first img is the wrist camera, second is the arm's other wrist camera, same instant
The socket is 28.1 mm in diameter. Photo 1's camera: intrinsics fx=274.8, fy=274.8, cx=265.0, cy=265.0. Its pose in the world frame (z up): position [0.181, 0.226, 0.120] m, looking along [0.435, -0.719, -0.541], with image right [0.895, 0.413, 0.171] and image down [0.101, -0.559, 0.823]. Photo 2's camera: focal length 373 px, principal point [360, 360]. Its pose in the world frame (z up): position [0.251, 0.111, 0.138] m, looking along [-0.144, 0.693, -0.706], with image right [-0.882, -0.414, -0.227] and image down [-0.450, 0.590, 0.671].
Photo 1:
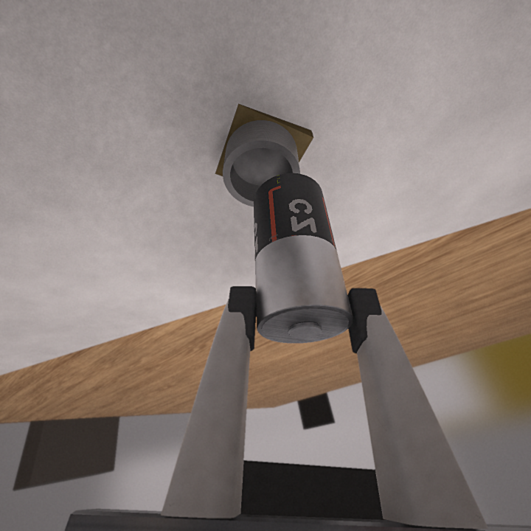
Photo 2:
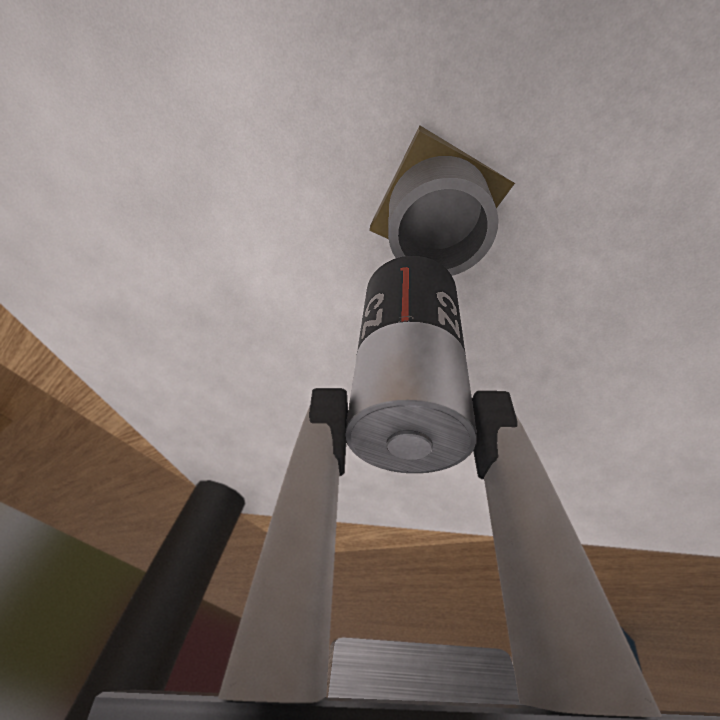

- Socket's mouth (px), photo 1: [261, 177]
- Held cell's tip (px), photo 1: [288, 201]
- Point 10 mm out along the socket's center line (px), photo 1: [261, 191]
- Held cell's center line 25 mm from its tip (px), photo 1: [295, 254]
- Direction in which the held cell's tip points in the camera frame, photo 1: [-0.04, -0.82, 0.57]
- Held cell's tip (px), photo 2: [410, 295]
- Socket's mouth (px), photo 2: [442, 233]
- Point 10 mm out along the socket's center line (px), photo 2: [444, 249]
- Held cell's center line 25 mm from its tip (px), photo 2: [410, 354]
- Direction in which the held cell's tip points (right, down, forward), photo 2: [0.10, -0.71, 0.70]
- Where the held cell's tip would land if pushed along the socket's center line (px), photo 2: [408, 249]
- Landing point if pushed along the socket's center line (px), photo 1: [284, 164]
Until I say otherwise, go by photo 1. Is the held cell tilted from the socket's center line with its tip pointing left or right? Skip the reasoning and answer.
Left
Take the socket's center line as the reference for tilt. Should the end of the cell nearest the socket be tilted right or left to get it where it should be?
right
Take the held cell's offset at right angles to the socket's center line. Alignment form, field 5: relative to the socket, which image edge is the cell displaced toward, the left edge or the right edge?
Right edge
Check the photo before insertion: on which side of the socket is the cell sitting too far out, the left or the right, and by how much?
The right, 10.4 mm
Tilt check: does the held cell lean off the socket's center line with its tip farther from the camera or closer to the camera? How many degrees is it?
3° closer
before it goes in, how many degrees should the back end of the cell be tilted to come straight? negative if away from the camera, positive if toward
+3°
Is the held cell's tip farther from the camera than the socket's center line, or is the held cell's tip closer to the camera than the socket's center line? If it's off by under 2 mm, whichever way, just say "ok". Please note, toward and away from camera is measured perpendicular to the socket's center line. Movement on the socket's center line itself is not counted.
Closer
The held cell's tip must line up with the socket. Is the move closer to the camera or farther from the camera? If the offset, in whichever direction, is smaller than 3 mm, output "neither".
Farther
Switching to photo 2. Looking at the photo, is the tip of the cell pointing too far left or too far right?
It's pointing too far right.
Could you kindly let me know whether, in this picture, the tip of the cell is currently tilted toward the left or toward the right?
The tip is tilted toward the right.
